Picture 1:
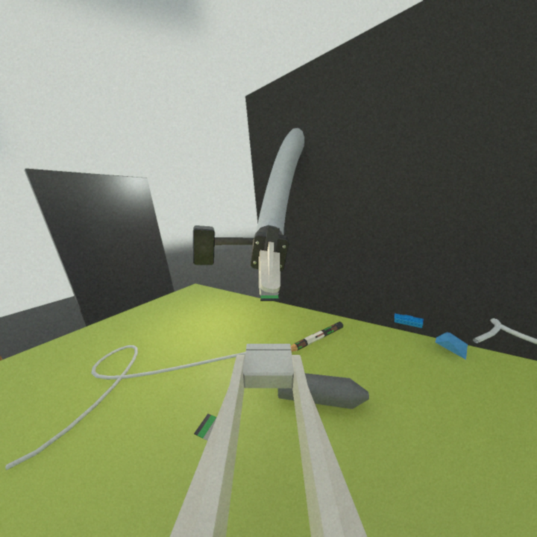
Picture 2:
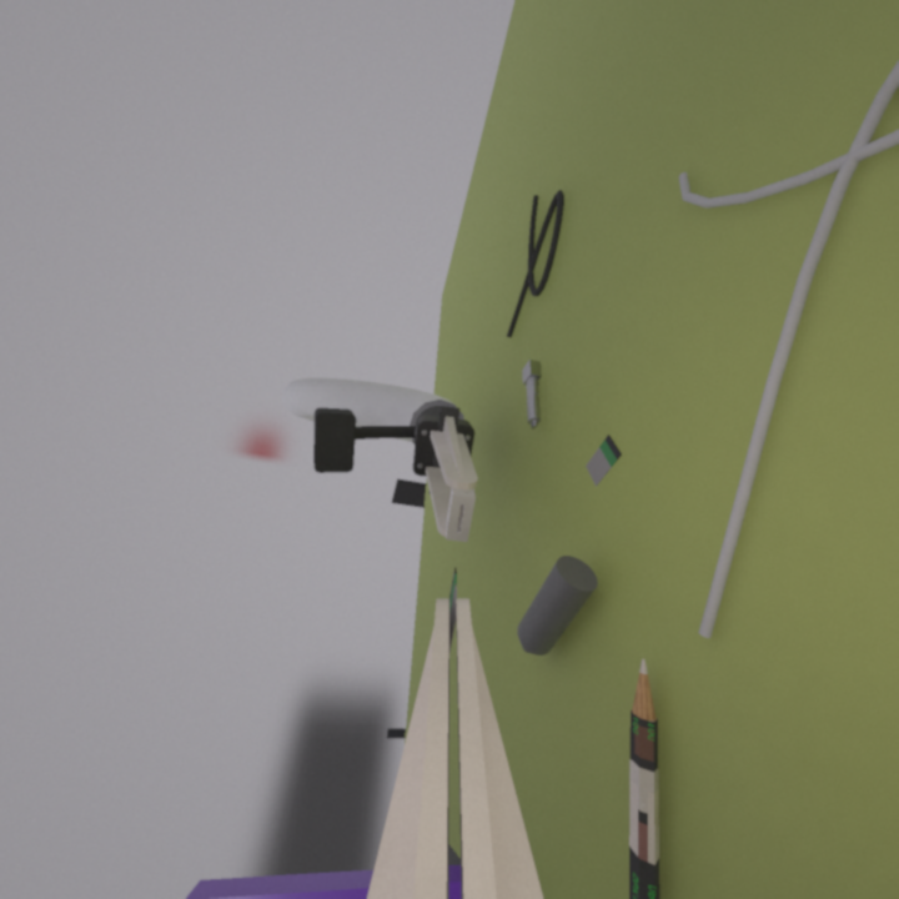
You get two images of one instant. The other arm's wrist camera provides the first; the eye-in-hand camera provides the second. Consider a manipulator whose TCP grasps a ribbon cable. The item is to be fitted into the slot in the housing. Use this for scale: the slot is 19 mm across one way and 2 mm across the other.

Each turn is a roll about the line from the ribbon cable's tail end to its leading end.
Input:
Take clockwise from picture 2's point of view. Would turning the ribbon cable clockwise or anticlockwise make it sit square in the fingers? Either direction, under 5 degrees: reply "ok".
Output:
Anticlockwise
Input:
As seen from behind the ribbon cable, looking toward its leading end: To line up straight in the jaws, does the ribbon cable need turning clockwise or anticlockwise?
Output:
Anticlockwise
